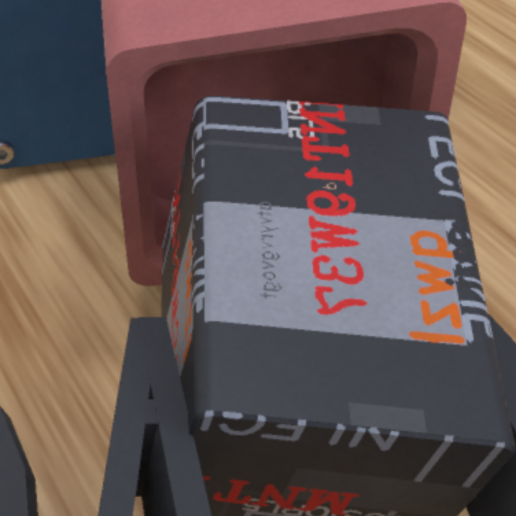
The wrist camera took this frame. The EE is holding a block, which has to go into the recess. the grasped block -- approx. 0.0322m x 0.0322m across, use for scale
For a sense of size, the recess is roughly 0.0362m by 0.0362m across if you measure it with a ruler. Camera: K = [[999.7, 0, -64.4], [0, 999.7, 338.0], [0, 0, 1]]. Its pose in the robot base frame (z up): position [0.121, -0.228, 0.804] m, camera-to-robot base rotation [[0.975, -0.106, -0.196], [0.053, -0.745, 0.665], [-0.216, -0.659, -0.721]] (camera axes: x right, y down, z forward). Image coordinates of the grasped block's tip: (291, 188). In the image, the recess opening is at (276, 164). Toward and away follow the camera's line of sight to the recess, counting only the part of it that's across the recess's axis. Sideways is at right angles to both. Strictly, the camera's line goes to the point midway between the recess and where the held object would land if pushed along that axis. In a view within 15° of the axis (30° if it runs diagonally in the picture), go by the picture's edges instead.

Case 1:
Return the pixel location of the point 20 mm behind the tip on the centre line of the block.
(299, 298)
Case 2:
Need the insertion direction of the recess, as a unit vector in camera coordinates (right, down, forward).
[0.07, -0.75, 0.66]
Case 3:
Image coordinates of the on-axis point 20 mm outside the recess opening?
(299, 258)
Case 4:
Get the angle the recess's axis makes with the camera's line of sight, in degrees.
40
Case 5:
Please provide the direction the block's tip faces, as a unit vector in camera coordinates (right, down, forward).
[0.15, -0.81, 0.57]
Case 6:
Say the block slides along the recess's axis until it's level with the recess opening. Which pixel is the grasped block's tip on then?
(285, 164)
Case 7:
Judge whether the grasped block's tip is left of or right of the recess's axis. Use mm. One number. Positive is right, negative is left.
1
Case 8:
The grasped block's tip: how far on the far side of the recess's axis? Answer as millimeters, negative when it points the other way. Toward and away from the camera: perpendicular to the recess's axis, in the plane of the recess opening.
1
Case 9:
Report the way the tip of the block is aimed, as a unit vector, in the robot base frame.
[0.12, 0.99, 0.09]
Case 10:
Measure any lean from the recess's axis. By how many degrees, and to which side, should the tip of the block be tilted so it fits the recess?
7° to the left
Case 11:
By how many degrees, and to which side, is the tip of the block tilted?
7° to the right
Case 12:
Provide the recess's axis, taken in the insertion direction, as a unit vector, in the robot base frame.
[0.02, 1.00, 0.00]
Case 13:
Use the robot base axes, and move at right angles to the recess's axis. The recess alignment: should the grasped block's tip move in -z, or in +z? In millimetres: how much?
0 mm
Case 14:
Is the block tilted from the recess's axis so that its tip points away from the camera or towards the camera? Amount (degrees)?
4° towards
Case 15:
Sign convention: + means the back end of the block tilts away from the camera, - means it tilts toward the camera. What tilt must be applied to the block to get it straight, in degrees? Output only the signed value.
-4
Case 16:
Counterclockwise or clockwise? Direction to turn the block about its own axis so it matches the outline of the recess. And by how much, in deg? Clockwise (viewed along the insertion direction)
11° counterclockwise
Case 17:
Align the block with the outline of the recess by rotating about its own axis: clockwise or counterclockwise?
Counterclockwise
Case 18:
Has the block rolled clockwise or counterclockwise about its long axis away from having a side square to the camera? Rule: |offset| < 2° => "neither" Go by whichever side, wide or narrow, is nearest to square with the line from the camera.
Clockwise
